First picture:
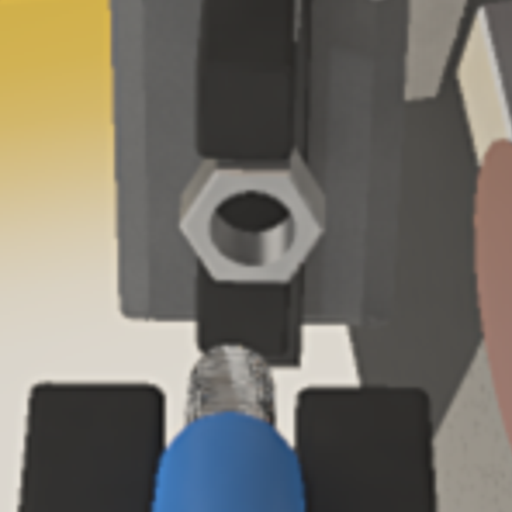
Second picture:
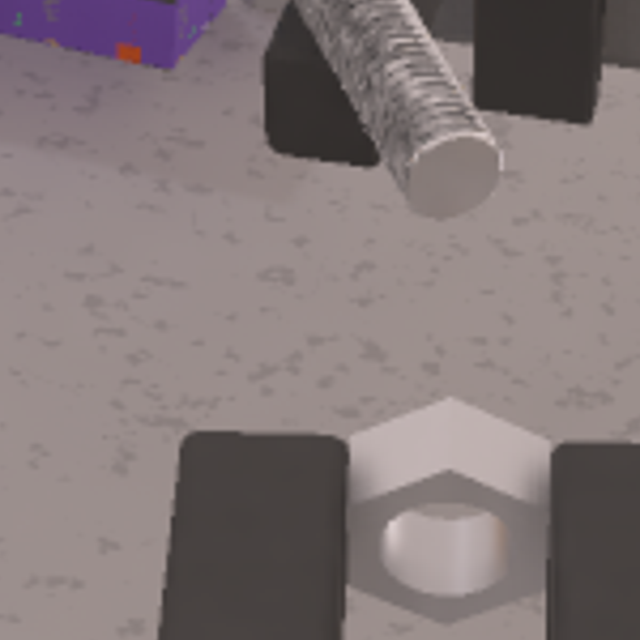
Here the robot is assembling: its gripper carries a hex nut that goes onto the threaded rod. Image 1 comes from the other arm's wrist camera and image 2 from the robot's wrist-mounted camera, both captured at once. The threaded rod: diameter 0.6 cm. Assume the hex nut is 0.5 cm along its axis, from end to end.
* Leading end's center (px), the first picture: (252,229)
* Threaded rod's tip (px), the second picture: (454,177)
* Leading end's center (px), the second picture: (449,473)
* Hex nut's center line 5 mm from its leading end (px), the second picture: (447,548)
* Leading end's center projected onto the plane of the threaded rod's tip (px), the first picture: (254,276)
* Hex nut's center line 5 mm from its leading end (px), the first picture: (253,196)
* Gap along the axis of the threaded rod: 20.1 mm
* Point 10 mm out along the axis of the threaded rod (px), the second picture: (520,291)

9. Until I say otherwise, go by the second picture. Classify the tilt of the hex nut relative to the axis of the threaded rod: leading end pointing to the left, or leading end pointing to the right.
Right

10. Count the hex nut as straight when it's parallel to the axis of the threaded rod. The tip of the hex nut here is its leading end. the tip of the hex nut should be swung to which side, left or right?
left
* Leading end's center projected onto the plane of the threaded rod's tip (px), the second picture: (321,227)
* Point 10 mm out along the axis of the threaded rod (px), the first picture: (231,355)

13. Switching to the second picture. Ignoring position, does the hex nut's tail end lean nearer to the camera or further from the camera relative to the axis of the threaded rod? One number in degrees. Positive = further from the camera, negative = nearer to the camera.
-7

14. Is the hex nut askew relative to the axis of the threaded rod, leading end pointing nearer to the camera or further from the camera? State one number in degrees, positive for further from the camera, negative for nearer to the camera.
7
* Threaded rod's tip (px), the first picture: (230,386)

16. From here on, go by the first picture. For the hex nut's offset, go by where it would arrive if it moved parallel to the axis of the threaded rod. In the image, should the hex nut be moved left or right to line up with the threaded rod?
Left

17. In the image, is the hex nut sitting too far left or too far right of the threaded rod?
Right
